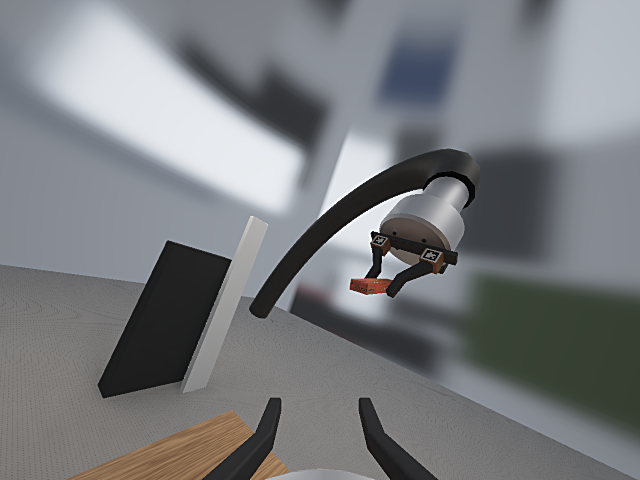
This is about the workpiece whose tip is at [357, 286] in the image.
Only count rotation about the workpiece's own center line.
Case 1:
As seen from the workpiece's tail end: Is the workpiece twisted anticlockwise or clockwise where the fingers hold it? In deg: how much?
9.0° clockwise
